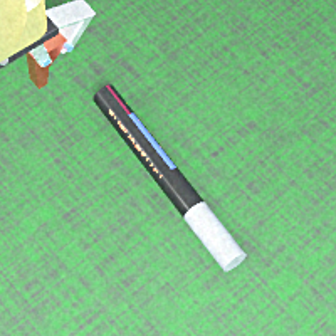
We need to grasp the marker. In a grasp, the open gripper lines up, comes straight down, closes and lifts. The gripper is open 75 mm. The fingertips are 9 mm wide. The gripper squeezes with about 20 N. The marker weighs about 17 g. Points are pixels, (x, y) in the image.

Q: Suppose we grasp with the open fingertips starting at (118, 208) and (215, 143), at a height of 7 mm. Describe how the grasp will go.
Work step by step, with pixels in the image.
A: Way in: clear.
The fingers overlap it by 9 mm from their tips.
Width at the pads: 15 mm
Once gripped, the pads press on it head-on.
Weight: about 17 g
Center of mass: (166, 174), 0 mm horizontally from the middle of where it's gripped
The pads can hold that.
Answer: It's held firmly, and lifts cleanly.
